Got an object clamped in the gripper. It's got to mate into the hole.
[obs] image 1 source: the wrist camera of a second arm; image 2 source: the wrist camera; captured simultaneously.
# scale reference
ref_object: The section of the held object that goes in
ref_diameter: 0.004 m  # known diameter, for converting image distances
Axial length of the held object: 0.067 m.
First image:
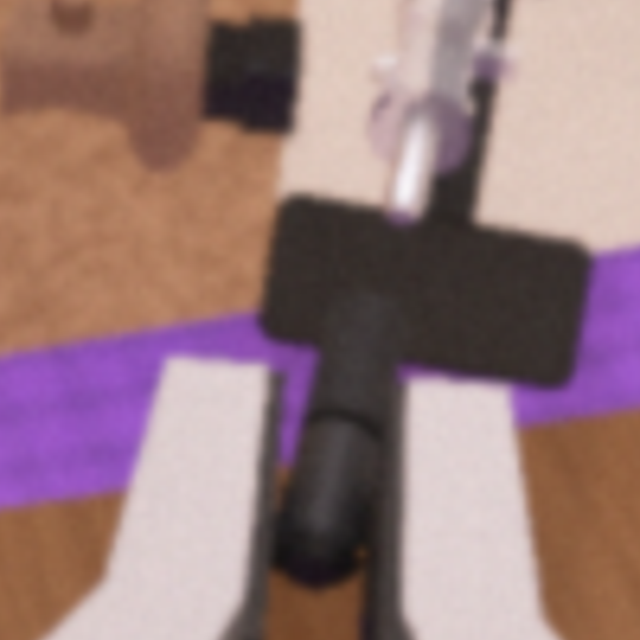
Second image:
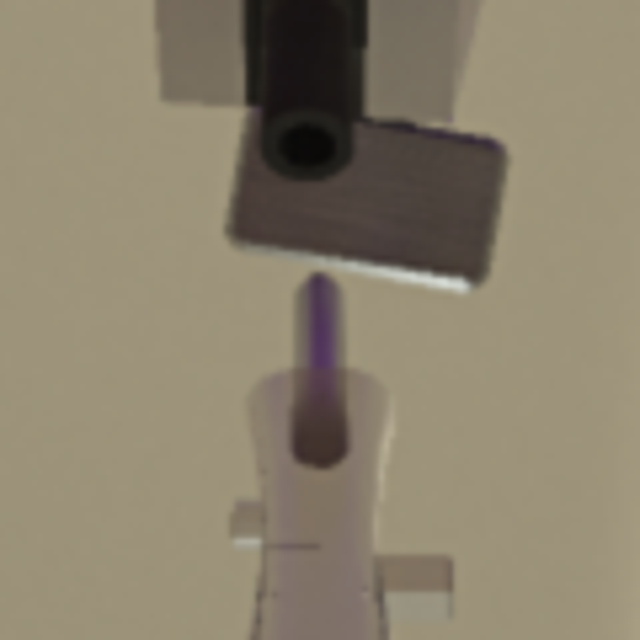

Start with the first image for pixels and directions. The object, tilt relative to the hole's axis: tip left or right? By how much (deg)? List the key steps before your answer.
Tip at (400, 216)
30 mm back along its center line: (438, 44)
If it were straight, that would be at (438, 44)
The difference has a component of 0.0 px right
At about 9.25 px/mm, that's 0.0 / 9.25 = 0.0 mm
Its back end leans asin(0.0 / 30) = 0° that way
Final answer: 0°

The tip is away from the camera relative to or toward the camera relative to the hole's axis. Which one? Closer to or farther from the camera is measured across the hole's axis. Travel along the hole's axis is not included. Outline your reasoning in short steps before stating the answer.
Tip at (400, 216), hole at (367, 323)
Gap along the axis ≈ 11.2 mm
Pushed straight in, it lands at (382, 293)
Its miss has a component of 32.7 px toward the camera
Scale that way ≈ 8.04 px/mm
Offset = 32.7 / 8.04 = 4.1 mm
Final answer: Toward

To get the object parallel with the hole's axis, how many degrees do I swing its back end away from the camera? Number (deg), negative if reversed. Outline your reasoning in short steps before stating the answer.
Tip at (400, 216)
30 mm back along its center line: (438, 44)
If it were straight, that would be at (438, 44)
The difference has a component of 0.4 px away from the camera
At about 7.62 px/mm, that's 0.4 / 7.62 = 0.1 mm
Its back end leans asin(0.1 / 30) = 0° that way
Final answer: 0
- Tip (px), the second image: (320, 281)
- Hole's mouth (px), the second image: (307, 146)
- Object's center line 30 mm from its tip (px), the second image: (320, 602)
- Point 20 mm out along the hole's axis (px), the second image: (305, 327)
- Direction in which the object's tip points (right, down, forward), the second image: [0.00, -0.65, 0.76]
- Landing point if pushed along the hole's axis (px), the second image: (320, 184)

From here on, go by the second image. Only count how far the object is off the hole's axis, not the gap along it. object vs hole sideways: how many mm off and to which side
1.0 mm, right

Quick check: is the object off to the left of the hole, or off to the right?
It's off to the right.
